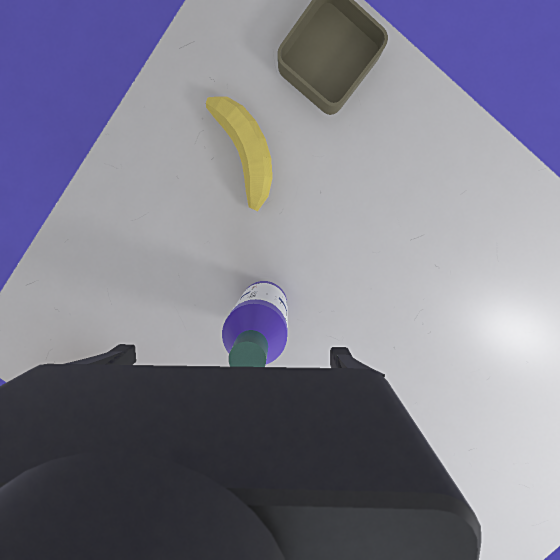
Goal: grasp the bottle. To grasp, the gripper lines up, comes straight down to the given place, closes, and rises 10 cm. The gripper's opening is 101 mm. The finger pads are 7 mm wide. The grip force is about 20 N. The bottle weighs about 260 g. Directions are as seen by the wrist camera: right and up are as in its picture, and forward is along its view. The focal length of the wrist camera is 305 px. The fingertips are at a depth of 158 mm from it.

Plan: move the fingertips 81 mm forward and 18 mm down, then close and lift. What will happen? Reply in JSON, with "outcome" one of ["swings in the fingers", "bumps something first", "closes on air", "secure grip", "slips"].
{"outcome": "secure grip"}
